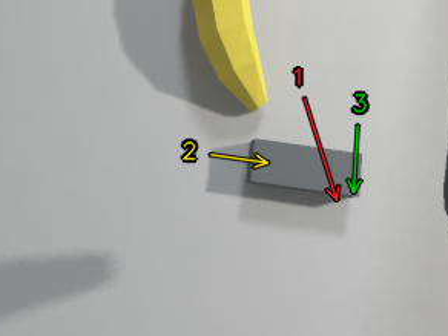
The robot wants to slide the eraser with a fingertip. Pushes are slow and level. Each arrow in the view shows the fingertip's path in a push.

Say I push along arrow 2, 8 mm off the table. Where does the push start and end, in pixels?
From [210, 154] to [267, 162]

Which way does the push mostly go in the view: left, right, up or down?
right

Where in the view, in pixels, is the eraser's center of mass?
[303, 168]

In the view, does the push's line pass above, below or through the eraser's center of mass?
Through it

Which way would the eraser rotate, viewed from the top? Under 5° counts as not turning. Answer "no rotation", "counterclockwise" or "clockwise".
no rotation
